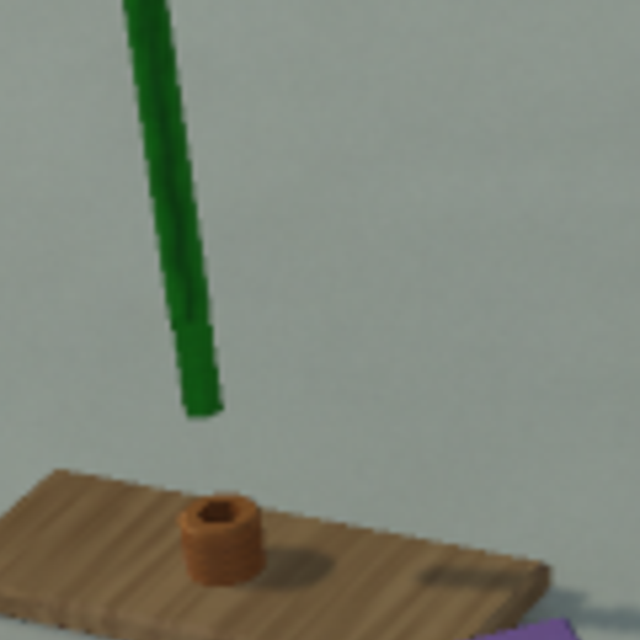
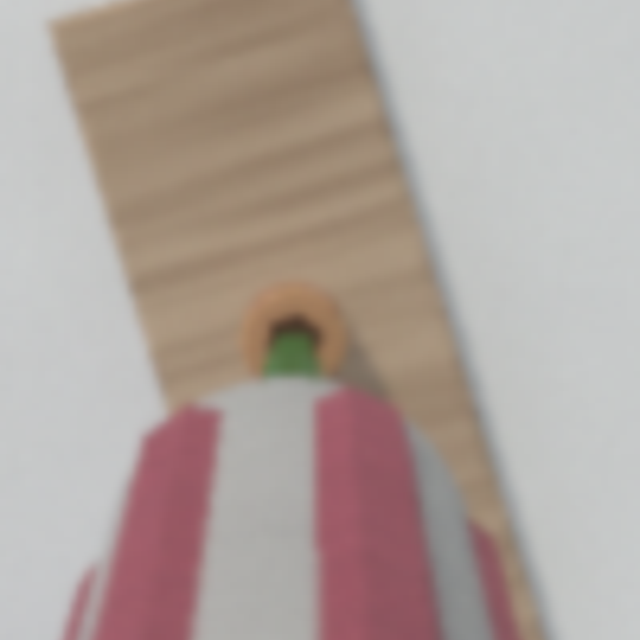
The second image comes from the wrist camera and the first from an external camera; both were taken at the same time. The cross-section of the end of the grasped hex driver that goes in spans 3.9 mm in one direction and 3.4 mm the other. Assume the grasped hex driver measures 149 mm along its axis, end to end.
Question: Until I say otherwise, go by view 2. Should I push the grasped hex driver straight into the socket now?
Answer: No. Turn the grasped hex driver 18 degrees counterclockwise, as seen from its back end. Then slide it straight in.

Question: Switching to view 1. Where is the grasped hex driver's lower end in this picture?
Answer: (203, 411)

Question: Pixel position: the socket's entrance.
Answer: (219, 512)

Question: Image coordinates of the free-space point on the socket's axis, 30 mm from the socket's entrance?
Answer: (177, 217)

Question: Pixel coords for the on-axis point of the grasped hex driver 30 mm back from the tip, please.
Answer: (160, 109)

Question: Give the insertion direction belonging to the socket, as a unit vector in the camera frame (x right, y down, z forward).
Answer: [0.09, 0.91, 0.42]

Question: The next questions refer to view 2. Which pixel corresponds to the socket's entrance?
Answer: (294, 342)

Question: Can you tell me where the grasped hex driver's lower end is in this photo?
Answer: (293, 361)

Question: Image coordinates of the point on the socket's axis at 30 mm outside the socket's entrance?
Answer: (293, 405)

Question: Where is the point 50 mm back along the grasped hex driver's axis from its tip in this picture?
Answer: (291, 484)

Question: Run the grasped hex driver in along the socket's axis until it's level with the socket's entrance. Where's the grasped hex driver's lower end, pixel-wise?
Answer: (293, 340)

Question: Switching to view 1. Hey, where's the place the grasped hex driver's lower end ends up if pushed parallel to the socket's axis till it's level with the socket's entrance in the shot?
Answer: (217, 511)
